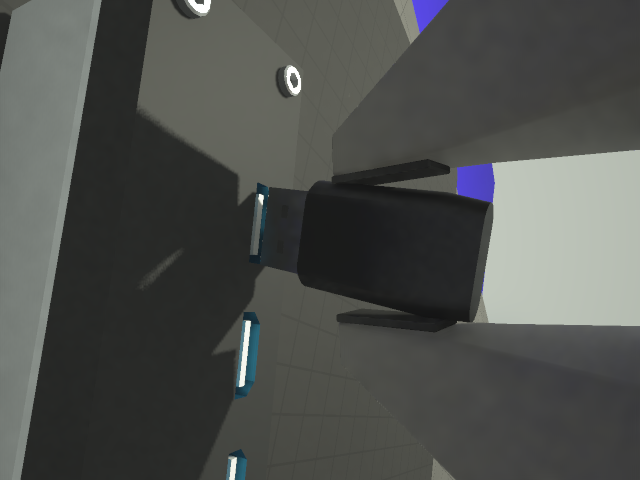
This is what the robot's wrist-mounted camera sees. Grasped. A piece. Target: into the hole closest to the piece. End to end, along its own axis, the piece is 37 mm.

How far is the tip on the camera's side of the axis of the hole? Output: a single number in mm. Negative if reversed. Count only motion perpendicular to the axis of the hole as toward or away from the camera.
-1.2
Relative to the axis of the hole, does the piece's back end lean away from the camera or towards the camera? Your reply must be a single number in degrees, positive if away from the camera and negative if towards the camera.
-2.3
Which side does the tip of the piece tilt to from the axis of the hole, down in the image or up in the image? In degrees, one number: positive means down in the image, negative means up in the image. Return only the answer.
-8.6
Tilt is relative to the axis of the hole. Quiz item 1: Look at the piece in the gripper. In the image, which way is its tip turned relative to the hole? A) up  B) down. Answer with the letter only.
A
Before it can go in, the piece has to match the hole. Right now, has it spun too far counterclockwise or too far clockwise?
counterclockwise
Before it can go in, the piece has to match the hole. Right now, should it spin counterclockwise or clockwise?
clockwise
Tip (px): (271, 226)
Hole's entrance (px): (261, 224)
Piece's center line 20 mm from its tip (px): (370, 243)
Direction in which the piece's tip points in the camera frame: [-0.84, -0.15, 0.52]
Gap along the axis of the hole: 1.2 mm
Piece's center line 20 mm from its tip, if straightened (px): (373, 224)
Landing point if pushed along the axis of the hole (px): (266, 226)
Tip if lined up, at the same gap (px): (267, 224)
